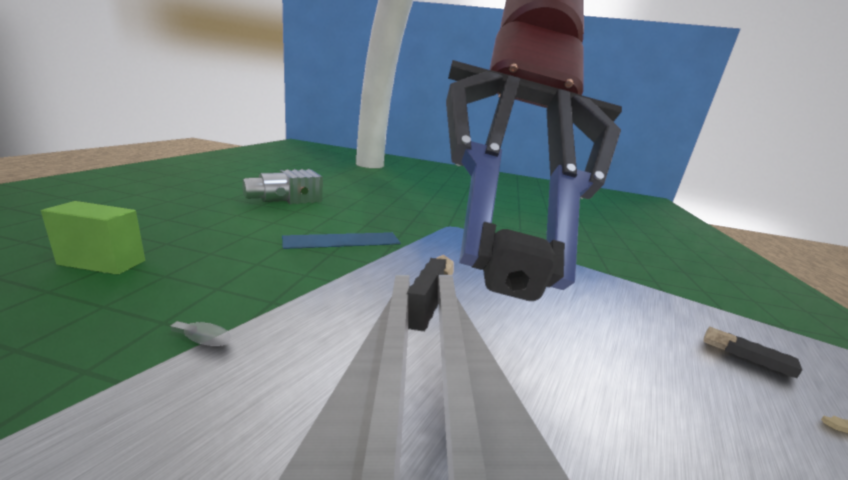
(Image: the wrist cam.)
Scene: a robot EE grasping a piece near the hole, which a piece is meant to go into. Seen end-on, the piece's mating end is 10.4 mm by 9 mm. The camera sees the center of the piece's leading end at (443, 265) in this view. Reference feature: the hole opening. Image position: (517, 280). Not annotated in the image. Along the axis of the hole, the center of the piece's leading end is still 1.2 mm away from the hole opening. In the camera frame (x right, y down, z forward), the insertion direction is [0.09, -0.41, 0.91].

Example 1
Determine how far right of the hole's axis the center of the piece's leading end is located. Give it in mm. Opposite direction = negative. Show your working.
Tip at (443, 265), hole at (517, 280)
Gap along the axis ≈ 1.2 mm
Pushed straight in, it lands at (443, 264)
Its miss has a component of 71.7 px left
Scale that way ≈ 2.36 px/mm
Offset = 71.7 / 2.36 = 30.4 mm
So: -30.4
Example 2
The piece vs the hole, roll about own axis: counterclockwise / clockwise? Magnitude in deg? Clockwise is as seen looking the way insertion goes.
counterclockwise, 14°
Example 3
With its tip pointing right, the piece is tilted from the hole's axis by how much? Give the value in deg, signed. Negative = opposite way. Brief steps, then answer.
Tip at (443, 265)
30 mm back along its center line: (425, 295)
If it were straight, that would be at (439, 306)
The difference has a component of 12.5 px left
At about 2.85 px/mm, that's 12.5 / 2.85 = 4.4 mm
Its tail end leans asin(4.4 / 30) = 8° that way, so its tip points right
So: 8
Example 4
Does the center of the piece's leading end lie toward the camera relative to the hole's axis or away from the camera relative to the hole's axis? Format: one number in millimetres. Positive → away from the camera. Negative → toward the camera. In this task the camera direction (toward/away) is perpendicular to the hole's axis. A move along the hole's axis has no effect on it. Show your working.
Tip at (443, 265), hole at (517, 280)
Gap along the axis ≈ 1.2 mm
Pushed straight in, it lands at (443, 264)
Its miss has a component of 23.6 px toward the camera
Scale that way ≈ 2.05 px/mm
Offset = 23.6 / 2.05 = 11.5 mm
So: -11.5
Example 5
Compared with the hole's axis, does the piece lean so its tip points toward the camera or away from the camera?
away
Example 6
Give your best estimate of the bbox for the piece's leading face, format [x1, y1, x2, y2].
[433, 255, 453, 276]
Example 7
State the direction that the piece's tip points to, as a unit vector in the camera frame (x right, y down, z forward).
[0.25, -0.28, 0.93]
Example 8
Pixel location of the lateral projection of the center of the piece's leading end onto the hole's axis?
(517, 282)
